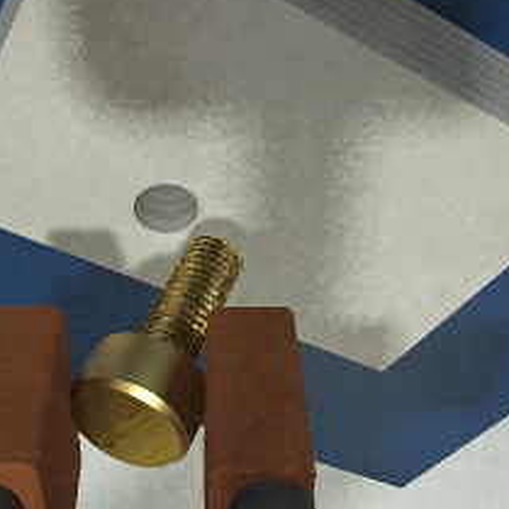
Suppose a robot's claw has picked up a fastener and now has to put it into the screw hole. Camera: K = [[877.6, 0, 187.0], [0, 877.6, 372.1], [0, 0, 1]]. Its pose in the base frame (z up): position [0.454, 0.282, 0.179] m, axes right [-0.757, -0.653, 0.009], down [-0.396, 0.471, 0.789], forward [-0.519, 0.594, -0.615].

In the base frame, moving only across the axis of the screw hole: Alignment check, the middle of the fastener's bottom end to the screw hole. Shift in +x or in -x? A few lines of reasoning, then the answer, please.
Move right ≈ -6.7 mm, along [-0.75, -0.66, 0.00]
Move away from the camera ≈ 0.4 mm, along [-0.66, 0.75, 0.00]
x: -6.7 × -0.75 + 0.4 × -0.66 = 4.8 mm
Answer: +x
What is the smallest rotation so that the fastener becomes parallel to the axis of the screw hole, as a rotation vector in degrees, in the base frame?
[12, -18, 0]
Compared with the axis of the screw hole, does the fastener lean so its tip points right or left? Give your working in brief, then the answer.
Tip at [215, 256]
30 mm back along its center line: [127, 423]
If it were straight, that would be at [223, 443]
The difference has a component of 94.8 px left
At about 8.8 px/mm, that's 94.8 / 8.8 = 10.8 mm
Its back end leans asin(10.8 / 30) = 21° that way, so its tip points right
Answer: Right
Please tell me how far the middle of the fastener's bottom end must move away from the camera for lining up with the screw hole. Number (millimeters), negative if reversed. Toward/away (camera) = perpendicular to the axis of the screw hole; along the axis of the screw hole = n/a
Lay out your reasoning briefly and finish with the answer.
Tip at [215, 256], screw hole at [166, 213]
Gap along the axis ≈ 9.1 mm
Pushed straight in, it lands at [213, 210]
Its miss has a component of 2.3 px towards the camera
Scale that way ≈ 5.38 px/mm
Offset = 2.3 / 5.38 = 0.4 mm
Answer: 0.4
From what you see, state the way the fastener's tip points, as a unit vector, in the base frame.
[-0.30, -0.20, -0.93]
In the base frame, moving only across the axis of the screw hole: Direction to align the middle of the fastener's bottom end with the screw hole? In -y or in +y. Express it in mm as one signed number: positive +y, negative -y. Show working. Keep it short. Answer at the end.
Move right ≈ -6.7 mm, along [-0.75, -0.66, 0.00]
Move away from the camera ≈ 0.4 mm, along [-0.66, 0.75, 0.00]
y: -6.7 × -0.66 + 0.4 × 0.75 = 4.7 mm
Answer: 4.7
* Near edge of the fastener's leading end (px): [216, 234]
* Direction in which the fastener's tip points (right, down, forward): [0.35, -0.71, 0.61]
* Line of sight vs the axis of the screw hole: 42 degrees
